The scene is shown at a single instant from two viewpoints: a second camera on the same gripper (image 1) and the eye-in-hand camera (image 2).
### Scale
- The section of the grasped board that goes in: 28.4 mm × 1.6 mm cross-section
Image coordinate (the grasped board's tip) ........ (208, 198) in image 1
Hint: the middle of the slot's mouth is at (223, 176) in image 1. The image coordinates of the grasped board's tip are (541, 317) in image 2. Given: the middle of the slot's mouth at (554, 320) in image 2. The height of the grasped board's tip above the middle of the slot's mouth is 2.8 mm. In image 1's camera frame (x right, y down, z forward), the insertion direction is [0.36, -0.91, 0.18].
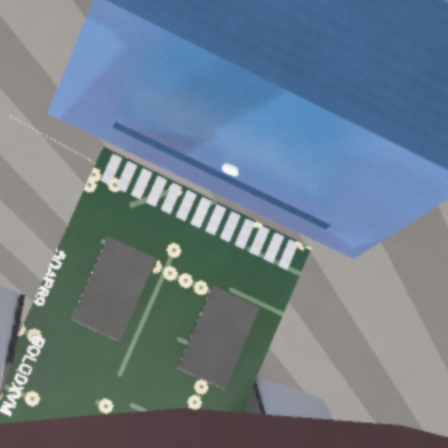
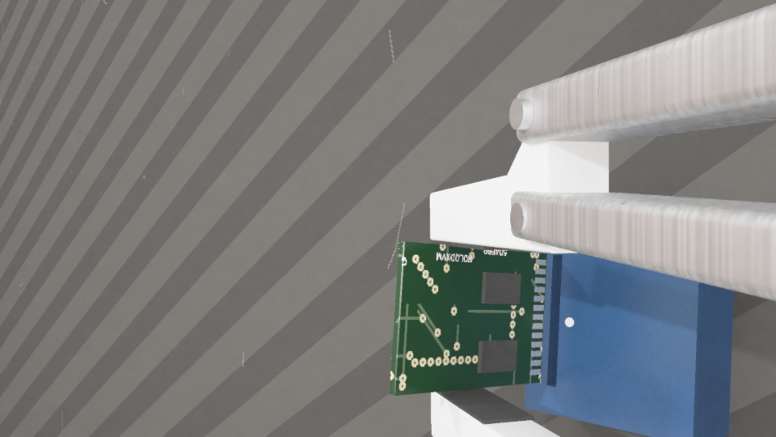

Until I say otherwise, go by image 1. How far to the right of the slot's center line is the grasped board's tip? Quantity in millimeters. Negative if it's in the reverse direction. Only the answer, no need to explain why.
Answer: -0.7
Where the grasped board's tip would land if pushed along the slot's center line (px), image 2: (548, 317)
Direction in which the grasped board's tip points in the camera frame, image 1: [0.38, -0.91, 0.13]
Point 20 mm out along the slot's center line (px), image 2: (498, 322)
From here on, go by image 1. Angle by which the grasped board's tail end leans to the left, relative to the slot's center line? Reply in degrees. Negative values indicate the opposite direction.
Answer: 0.8
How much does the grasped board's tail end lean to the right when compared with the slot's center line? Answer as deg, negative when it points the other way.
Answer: -0.8
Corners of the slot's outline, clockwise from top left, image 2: (552, 254), (562, 255), (556, 387), (546, 385)
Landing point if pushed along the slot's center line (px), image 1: (216, 178)
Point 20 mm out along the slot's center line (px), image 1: (161, 323)
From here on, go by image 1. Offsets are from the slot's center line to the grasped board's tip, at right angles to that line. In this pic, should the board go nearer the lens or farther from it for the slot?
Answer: Nearer
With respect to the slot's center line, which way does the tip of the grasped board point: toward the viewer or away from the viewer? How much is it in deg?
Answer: 2.9° toward
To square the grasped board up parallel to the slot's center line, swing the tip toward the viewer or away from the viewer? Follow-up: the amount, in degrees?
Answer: 2.9° away
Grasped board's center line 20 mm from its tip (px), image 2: (480, 317)
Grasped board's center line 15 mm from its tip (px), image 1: (160, 308)
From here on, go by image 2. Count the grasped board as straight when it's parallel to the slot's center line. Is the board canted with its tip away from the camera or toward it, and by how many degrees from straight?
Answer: Tip toward the camera, 2.9°
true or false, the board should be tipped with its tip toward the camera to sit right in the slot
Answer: false
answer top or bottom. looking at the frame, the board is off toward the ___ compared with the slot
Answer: top
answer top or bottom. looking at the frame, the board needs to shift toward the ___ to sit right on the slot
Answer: bottom
